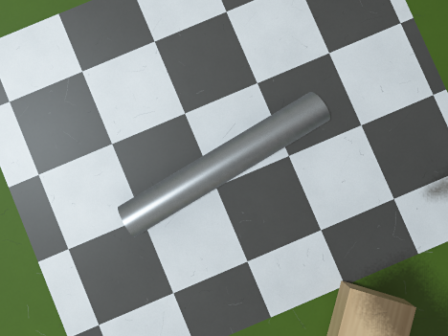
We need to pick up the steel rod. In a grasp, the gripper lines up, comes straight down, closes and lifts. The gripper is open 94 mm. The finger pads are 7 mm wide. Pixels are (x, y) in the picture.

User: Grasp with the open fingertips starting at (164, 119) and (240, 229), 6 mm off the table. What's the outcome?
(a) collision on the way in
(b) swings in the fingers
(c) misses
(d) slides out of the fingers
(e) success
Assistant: e
